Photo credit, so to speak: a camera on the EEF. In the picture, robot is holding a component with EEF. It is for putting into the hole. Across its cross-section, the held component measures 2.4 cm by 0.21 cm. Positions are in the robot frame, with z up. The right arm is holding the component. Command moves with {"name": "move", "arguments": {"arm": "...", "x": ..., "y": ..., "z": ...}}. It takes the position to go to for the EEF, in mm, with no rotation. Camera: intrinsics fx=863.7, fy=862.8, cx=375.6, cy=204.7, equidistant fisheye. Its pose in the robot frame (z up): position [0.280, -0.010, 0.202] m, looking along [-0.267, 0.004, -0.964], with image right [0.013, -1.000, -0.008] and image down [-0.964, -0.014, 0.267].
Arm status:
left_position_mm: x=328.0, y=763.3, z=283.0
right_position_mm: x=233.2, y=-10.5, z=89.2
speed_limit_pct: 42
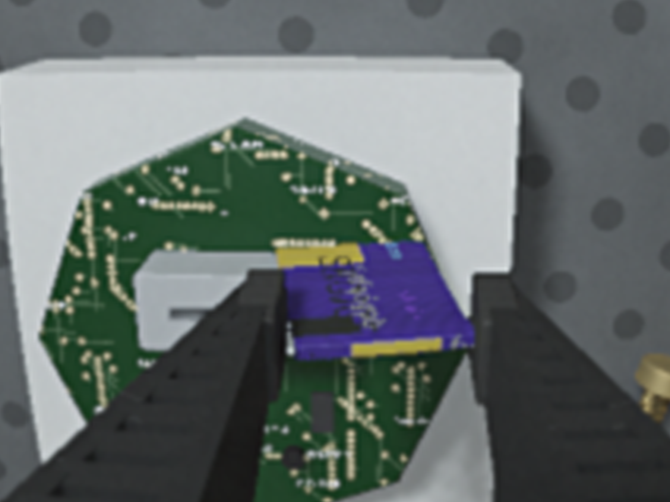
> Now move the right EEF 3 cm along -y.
{"name": "move", "arguments": {"arm": "right", "x": 233.2, "y": -40.5, "z": 89.2}}
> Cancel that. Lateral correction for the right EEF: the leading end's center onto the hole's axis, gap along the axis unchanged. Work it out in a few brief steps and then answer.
Now at x=233.2, y=-10.5, z=89.2
Move by x=-17.9, y=22.3, z=0.0
x: 233.2 - 17.9 = 215.3
y: -10.5 + 22.3 = 11.8
z: 89.2 + 0.0 = 89.2
=> {"name": "move", "arguments": {"arm": "right", "x": 215.3, "y": 11.8, "z": 89.2}}
